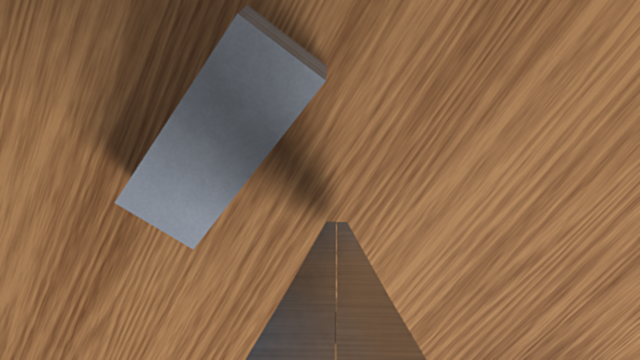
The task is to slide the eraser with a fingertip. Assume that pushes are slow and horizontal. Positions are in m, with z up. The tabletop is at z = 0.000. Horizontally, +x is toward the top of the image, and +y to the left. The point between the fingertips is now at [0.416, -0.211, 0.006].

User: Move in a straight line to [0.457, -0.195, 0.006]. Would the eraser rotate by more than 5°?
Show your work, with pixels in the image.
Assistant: The push goes from [336, 233] to [274, 90].
In the image, it goes mostly up.
The center of mass is at [218, 135].
The push's line passes right of the center of mass.
Pushing up, right of the center of mass, turns it counterclockwise.
Answer: Yes
